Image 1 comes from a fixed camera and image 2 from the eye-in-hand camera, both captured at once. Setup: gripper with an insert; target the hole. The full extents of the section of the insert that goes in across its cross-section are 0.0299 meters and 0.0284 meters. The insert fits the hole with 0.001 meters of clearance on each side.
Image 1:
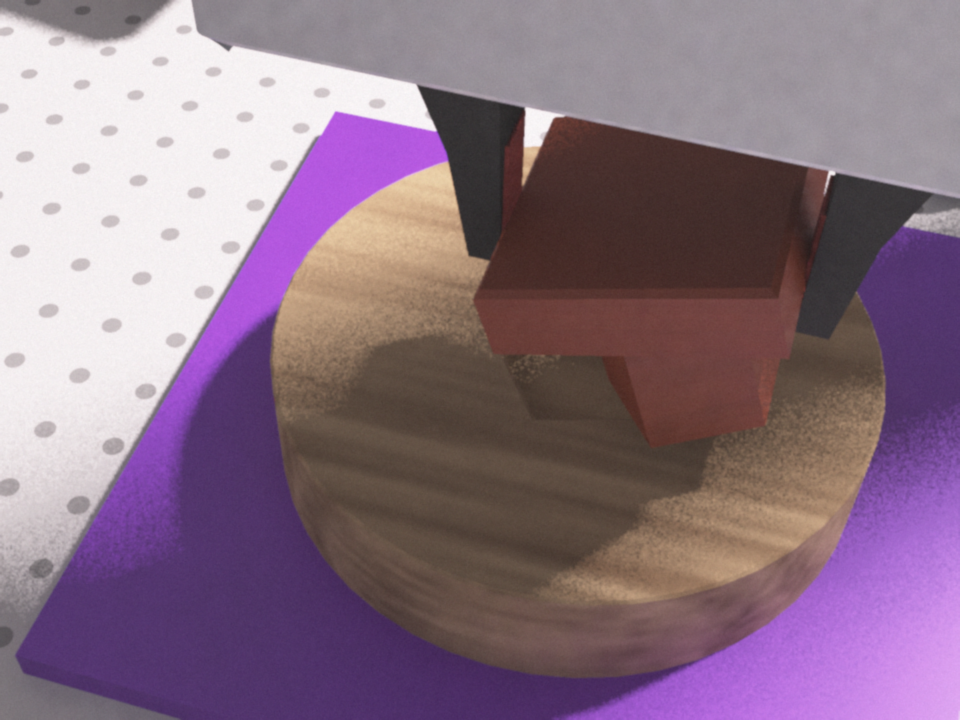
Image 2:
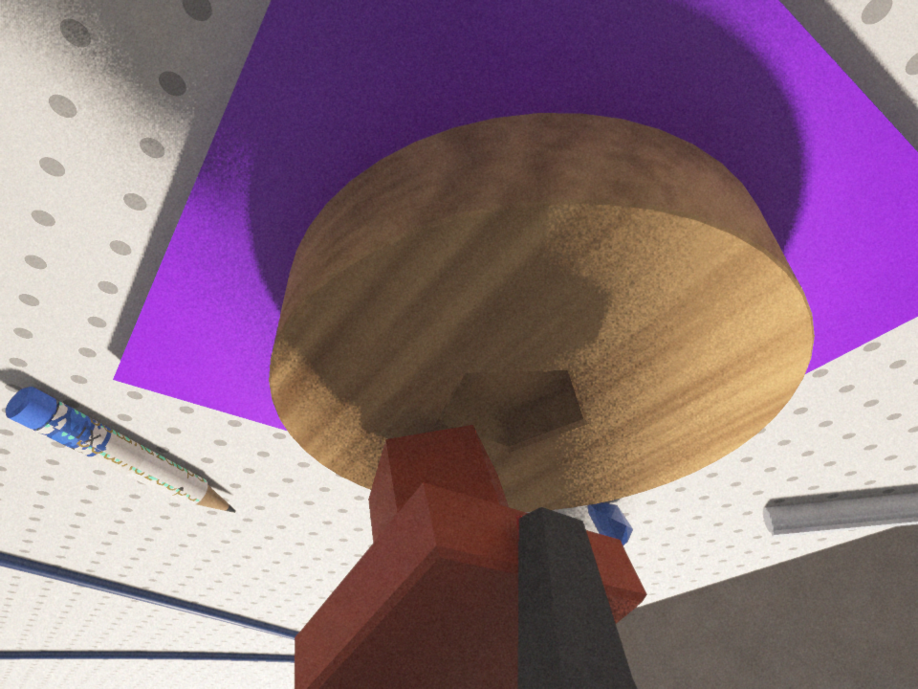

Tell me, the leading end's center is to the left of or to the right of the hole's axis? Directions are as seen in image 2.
left
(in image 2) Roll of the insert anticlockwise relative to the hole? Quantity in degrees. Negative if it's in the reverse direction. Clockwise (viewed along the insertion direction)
-1
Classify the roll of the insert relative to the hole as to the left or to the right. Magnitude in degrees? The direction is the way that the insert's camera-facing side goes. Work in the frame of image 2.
right, 1 deg
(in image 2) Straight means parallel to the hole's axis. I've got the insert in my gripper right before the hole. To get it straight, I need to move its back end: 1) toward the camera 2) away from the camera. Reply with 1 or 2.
2
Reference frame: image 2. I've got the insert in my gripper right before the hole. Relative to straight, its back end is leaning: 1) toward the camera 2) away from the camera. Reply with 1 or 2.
1
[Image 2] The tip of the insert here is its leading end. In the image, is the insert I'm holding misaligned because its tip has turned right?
No
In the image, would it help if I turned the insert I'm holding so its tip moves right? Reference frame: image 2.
Yes
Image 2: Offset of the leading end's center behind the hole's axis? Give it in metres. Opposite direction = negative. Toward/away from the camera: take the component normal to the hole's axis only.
0.0118
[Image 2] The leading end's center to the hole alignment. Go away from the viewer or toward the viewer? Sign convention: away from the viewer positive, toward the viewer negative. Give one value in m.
-0.0118
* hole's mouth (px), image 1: [588, 355]
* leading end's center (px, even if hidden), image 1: [699, 387]
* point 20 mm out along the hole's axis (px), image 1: [597, 275]
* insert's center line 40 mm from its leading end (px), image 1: [653, 200]
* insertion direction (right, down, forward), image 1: [-0.02, 0.66, 0.75]
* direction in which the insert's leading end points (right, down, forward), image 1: [0.28, 0.71, 0.65]
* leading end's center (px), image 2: [432, 468]
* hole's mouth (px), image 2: [512, 412]
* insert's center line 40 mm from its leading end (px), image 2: [472, 645]
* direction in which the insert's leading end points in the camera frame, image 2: [-0.20, -0.58, 0.79]
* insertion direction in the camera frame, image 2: [-0.02, -0.78, 0.62]
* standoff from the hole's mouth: 0.0066 m
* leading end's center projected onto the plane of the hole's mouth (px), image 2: [432, 442]
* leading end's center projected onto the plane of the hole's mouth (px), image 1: [694, 412]
